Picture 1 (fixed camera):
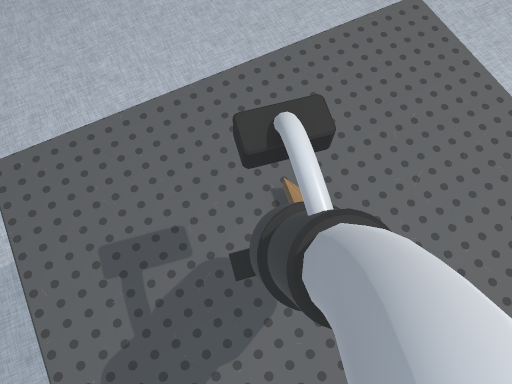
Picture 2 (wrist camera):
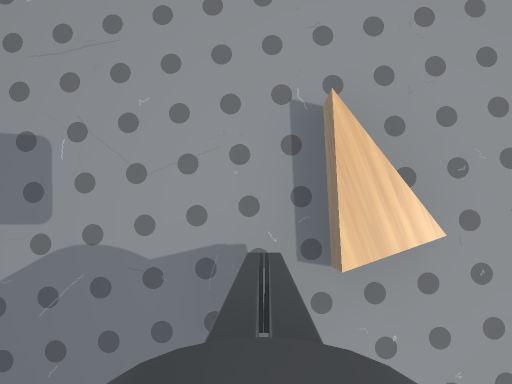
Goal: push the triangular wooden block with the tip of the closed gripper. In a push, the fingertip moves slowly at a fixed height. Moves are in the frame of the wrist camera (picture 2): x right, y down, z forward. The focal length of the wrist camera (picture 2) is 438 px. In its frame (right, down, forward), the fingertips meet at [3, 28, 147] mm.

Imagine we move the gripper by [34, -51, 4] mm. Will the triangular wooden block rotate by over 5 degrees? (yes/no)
yes
